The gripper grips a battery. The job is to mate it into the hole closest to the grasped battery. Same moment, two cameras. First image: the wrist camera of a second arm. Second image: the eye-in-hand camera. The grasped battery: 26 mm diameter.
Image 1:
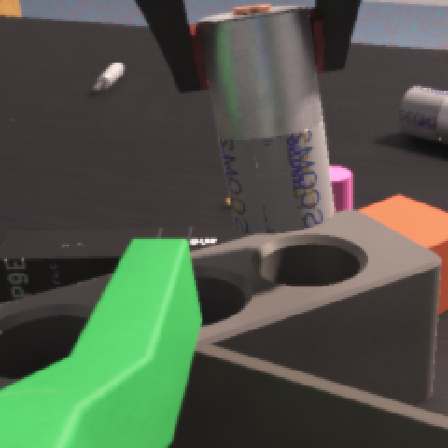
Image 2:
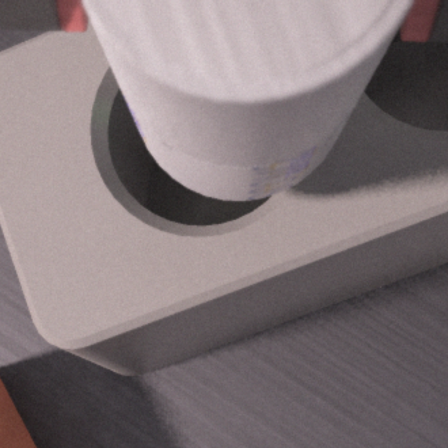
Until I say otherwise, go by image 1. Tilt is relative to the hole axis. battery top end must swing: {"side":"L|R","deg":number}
{"side":"R","deg":6}
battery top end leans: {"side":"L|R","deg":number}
{"side":"L","deg":6}
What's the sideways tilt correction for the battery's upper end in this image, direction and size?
Right, 6°
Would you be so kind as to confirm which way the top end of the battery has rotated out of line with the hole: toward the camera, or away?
Away
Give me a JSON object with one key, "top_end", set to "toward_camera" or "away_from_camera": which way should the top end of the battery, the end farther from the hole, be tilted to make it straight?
{"top_end": "toward_camera"}
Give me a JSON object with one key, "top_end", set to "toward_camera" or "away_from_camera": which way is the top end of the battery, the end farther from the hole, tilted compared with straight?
{"top_end": "away_from_camera"}
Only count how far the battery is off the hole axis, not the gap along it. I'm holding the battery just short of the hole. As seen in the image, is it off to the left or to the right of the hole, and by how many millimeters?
To the left, 6.1 mm
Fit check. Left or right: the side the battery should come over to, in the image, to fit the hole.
Right
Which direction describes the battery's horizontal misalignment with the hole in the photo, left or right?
Left
